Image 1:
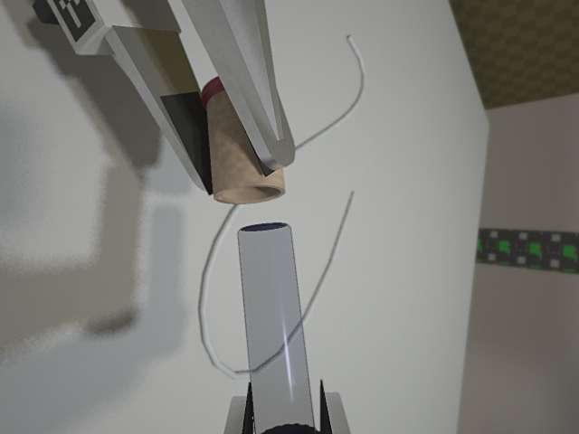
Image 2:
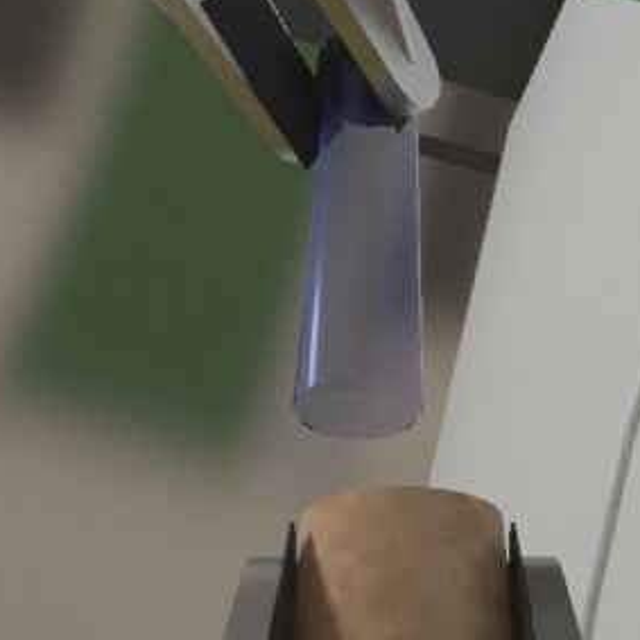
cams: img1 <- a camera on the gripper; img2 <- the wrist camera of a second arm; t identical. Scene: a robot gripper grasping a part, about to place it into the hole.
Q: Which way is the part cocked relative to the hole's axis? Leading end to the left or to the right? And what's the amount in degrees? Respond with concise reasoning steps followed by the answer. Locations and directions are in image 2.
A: Leading end at (357, 416)
50 mm back along its center line: (369, 129)
If it were straight, that would be at (369, 129)
The difference has a component of 0.0 px to the right
At about 5.75 px/mm, that's 0.0 / 5.75 = 0.0 mm
Its rear end leans asin(0.0 / 50) = 0° that way
Answer: 0°
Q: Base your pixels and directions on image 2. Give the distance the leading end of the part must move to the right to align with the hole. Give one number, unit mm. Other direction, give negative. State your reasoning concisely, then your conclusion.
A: Leading end at (357, 416), hole at (402, 522)
Gap along the axis ≈ 11.7 mm
Pushed straight in, it lands at (353, 517)
Its miss has a component of 49.3 px to the left
Scale that way ≈ 8.59 px/mm
Offset = 49.3 / 8.59 = 5.7 mm
Answer: 5.7
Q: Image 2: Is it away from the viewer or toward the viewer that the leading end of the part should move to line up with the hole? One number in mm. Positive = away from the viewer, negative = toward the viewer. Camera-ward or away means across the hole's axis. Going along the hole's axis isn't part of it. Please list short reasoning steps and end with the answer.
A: Image 2: leading end at (357, 416), hole at (402, 522)
Image 1: leading end at (264, 227), hole at (250, 195)
Let g be the gap along the axis, d the offset away from image 2's camera, and s the offset to the right in image 2
s ≈ -5.7 mm
In image 2 it looks 11.7 mm out along the axis: 0.96 g - 0.28 d - 0.01 s = 11.7
In image 1 it looks 3.3 mm across the axis (right is positive): 0.66 d - 0.75 s = 3.3
Solving: g = 11.7 mm, d = -1.5 mm
Answer: 1.5
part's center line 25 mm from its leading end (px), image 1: (272, 310)
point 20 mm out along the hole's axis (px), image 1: (255, 256)
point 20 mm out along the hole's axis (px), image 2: (402, 360)
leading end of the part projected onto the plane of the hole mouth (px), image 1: (260, 190)
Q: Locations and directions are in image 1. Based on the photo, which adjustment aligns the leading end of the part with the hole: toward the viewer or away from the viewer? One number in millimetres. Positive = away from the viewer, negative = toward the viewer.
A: 4.8
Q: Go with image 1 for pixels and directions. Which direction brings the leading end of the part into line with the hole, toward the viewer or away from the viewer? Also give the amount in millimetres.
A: 4.8 mm away
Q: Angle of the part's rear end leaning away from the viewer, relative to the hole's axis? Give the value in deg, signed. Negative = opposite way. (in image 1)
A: 0
